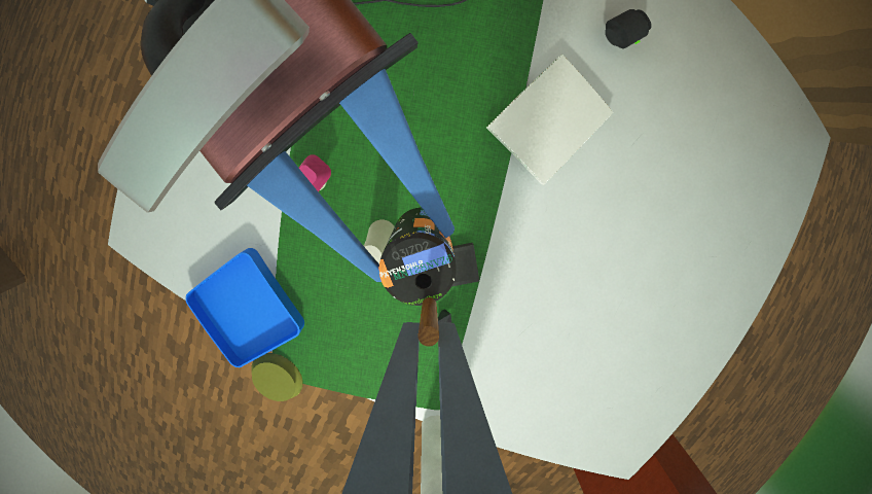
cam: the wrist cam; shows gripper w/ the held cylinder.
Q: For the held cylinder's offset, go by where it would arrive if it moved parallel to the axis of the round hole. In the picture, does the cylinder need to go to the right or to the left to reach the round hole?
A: It needs to go to the left.

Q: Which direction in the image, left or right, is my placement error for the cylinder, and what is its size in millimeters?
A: Right, 3.0 mm

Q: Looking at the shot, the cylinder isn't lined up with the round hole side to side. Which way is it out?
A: Right

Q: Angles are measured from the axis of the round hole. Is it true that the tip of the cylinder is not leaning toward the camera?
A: Yes

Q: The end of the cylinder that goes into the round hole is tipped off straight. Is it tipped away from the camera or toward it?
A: away

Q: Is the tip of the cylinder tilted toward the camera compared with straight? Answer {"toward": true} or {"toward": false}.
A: {"toward": false}

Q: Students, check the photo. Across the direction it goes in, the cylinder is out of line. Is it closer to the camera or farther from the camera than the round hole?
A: Farther

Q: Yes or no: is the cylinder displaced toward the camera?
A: No

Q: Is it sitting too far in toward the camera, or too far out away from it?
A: Too far out away from it
